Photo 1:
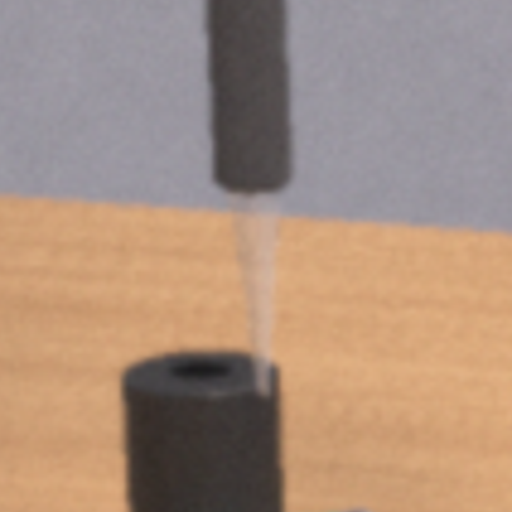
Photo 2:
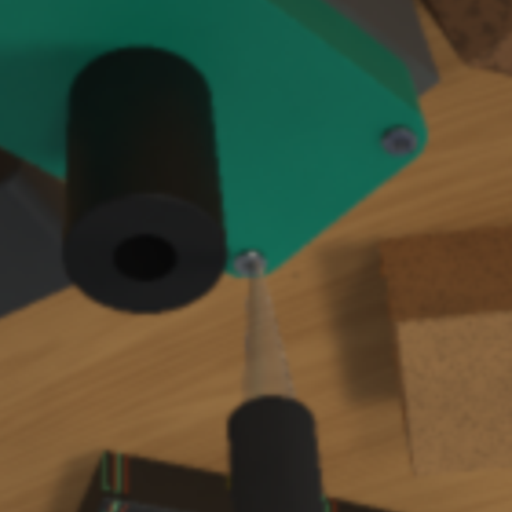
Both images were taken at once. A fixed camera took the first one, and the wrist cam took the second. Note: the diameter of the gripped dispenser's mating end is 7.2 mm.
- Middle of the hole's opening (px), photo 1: (200,370)
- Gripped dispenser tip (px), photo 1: (262,392)
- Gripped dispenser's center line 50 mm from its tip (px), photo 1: (247,41)
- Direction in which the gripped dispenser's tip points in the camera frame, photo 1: [-0.02, 0.96, 0.28]
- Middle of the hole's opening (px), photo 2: (145,258)
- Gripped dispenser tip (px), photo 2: (254,261)
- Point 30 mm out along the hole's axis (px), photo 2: (149,416)
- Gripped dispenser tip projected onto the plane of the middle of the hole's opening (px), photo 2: (254,261)
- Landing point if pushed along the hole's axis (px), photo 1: (262,393)

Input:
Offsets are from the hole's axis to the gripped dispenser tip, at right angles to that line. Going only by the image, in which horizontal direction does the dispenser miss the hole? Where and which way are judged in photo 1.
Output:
Rightward

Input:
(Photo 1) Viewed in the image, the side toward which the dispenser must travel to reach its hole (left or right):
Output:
Left

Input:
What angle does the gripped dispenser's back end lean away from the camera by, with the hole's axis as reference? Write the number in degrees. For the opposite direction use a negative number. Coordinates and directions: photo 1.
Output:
0

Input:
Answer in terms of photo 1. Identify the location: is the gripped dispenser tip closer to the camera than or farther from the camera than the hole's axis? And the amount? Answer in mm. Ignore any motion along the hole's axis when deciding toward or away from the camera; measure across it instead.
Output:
Closer, 12.1 mm

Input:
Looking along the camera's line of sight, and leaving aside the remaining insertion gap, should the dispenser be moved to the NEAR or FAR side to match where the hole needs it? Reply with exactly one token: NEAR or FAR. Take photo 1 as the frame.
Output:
FAR

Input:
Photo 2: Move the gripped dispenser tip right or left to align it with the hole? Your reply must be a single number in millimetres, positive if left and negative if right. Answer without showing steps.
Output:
14.7

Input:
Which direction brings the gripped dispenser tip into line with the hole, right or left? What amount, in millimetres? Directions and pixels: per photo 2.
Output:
Left, 14.7 mm
